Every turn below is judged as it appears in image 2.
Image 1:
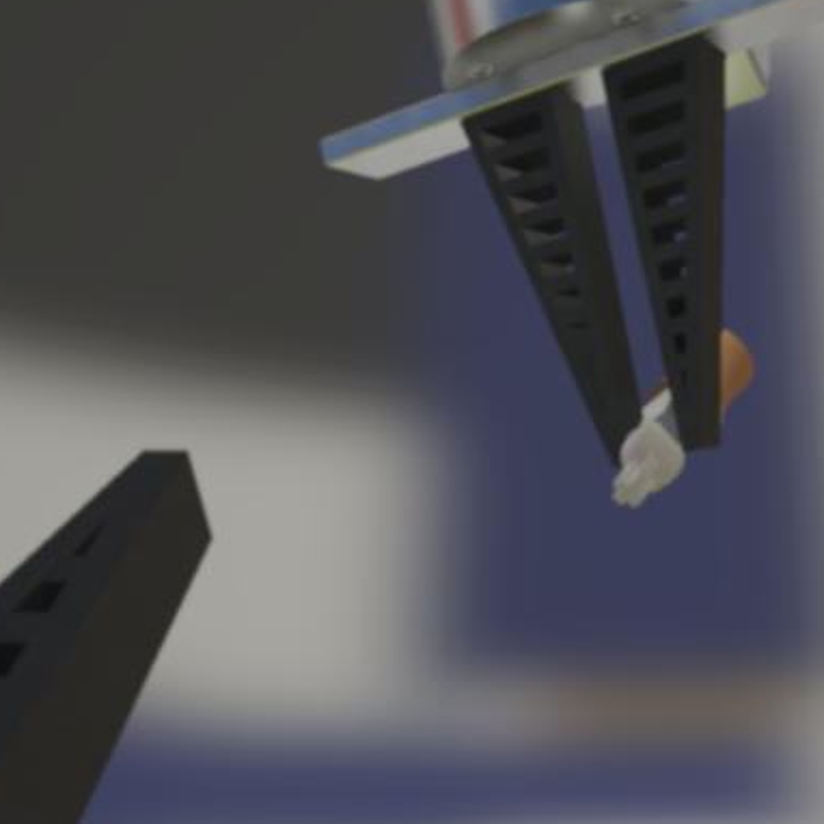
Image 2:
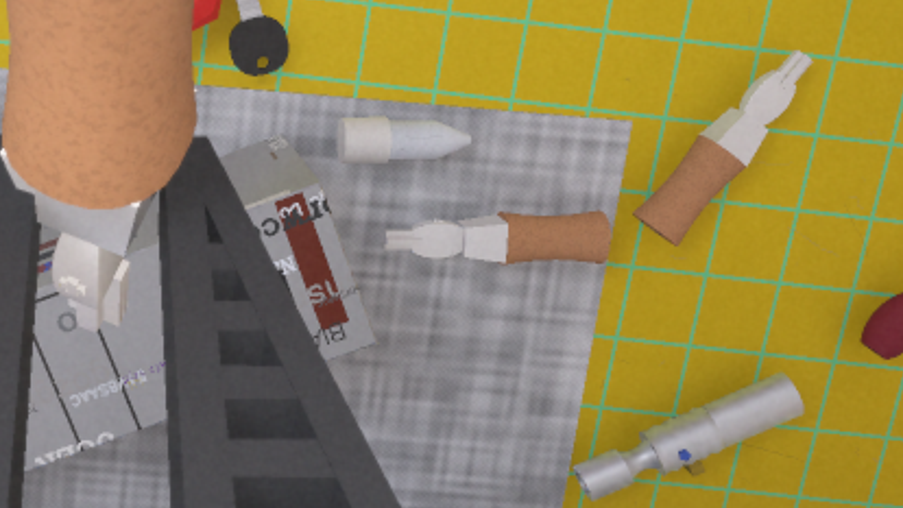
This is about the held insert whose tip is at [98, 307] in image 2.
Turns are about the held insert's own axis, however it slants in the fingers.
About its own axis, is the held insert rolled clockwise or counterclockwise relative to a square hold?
clockwise
